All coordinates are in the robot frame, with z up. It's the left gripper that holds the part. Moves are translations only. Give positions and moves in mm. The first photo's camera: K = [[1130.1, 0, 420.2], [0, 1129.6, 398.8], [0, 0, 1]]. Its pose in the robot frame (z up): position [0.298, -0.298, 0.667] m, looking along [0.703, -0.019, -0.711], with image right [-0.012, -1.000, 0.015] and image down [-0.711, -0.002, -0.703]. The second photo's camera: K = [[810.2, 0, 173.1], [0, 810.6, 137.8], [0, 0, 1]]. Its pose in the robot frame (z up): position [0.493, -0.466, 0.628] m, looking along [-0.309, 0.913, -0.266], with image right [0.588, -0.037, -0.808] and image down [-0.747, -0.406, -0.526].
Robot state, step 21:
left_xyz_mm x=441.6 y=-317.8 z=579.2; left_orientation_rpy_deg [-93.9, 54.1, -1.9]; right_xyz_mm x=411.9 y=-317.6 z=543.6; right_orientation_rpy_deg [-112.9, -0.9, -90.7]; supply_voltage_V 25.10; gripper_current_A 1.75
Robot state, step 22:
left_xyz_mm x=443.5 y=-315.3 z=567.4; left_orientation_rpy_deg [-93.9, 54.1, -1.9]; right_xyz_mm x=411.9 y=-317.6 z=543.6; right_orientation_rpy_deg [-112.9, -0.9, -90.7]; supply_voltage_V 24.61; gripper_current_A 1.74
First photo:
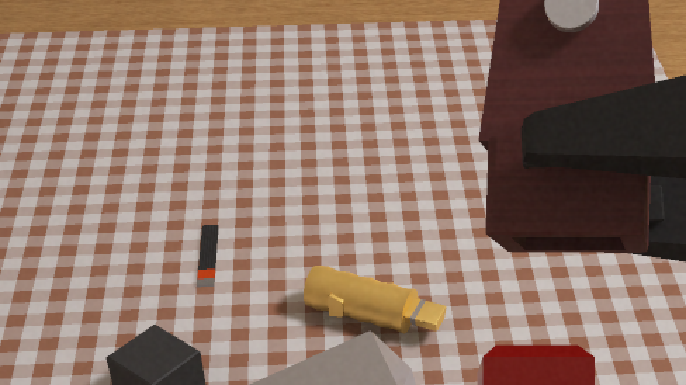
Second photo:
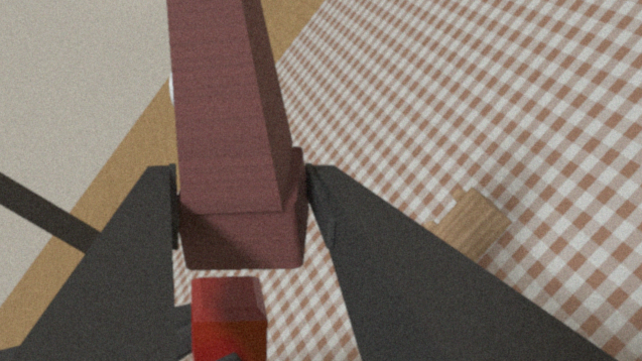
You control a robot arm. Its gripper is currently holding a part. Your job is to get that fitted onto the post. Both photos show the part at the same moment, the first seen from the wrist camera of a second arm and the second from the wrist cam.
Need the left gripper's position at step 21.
x=441.6 y=-317.8 z=579.2

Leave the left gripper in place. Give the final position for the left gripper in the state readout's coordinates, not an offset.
x=443.5 y=-315.3 z=567.4
